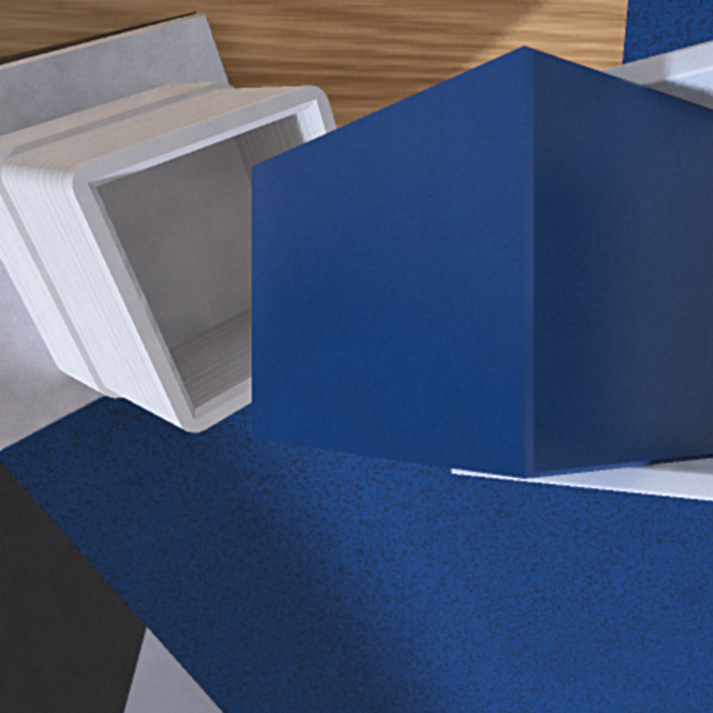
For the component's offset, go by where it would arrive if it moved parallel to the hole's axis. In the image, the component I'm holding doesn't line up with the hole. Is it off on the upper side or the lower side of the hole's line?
lower
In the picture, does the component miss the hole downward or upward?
It misses downward in the picture.
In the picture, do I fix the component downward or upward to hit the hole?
Fix it upward in the picture.
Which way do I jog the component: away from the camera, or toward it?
away
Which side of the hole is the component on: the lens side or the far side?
the lens side
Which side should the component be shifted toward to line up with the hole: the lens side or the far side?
the far side
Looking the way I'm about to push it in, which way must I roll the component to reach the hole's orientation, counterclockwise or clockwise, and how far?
Counterclockwise, 28°.
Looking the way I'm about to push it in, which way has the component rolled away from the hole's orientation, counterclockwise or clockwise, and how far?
Clockwise, 28°.
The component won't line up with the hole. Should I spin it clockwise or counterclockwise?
Spin it 28° counterclockwise.
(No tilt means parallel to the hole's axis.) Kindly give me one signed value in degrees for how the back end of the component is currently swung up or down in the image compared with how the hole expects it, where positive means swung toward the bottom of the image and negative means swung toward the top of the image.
-11°
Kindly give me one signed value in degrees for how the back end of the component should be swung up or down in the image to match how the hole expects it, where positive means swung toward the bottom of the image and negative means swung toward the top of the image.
+11°
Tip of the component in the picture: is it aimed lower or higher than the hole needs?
lower
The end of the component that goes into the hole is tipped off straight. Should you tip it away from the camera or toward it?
toward
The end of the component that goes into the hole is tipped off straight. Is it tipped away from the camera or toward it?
away
